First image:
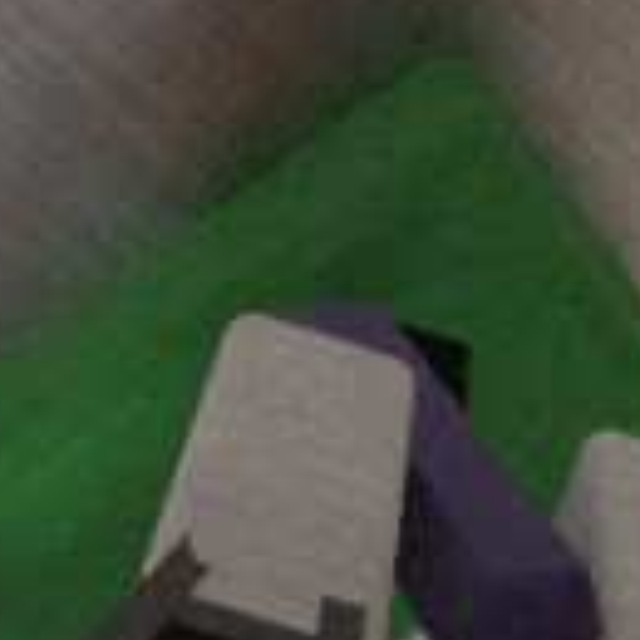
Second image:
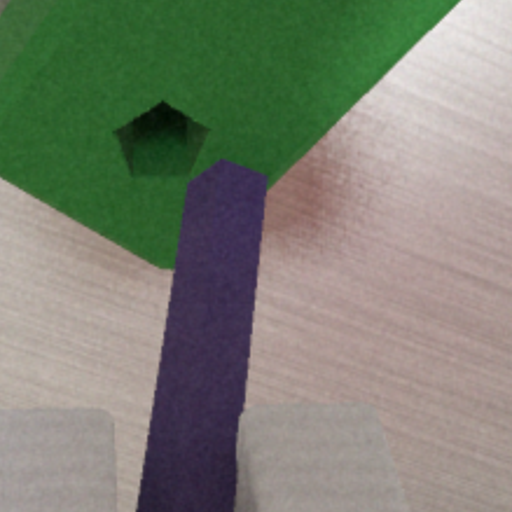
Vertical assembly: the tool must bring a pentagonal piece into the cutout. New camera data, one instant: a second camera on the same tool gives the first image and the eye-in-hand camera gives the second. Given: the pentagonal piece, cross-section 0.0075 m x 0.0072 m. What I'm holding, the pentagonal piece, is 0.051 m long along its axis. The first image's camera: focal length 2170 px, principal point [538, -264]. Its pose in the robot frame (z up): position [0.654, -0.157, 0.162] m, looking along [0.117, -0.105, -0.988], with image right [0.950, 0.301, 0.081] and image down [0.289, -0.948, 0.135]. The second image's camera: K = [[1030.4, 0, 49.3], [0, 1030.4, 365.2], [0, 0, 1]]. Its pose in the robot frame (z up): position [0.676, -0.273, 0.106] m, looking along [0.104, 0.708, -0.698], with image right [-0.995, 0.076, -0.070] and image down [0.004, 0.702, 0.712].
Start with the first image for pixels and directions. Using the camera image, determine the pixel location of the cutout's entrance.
[416, 385]
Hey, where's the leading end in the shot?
[335, 346]
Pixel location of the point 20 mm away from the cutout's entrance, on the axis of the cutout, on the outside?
[424, 531]
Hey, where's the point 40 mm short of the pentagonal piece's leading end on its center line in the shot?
[479, 562]
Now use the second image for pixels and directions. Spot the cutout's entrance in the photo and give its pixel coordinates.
[161, 145]
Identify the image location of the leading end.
[230, 184]
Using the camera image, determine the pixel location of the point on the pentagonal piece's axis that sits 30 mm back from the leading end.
[194, 464]
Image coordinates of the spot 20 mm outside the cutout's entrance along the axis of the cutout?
[163, 283]
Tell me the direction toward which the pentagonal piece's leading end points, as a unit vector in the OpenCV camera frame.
[0.19, -0.83, 0.53]
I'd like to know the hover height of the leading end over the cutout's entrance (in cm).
0.3 cm
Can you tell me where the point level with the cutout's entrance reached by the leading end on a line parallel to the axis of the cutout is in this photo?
[228, 165]
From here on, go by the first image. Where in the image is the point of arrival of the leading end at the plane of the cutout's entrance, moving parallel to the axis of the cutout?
[336, 327]
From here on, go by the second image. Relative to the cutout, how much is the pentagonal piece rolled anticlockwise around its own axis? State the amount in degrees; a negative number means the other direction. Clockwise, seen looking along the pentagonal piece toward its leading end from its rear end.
14
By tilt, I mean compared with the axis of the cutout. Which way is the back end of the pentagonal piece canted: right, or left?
It's canted left.
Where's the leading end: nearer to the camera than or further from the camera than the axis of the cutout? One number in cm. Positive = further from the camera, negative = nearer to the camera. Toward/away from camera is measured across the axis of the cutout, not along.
0.3
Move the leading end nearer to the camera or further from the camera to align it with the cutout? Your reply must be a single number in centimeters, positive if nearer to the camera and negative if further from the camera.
0.3
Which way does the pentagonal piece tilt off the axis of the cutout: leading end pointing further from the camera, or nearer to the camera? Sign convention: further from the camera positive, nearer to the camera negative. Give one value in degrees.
-11
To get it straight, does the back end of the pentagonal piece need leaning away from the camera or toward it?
Toward the camera
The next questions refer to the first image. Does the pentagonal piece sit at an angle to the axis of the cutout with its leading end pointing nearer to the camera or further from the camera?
Further
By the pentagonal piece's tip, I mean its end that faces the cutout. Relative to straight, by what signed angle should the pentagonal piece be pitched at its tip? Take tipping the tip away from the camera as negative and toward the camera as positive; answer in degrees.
+8°
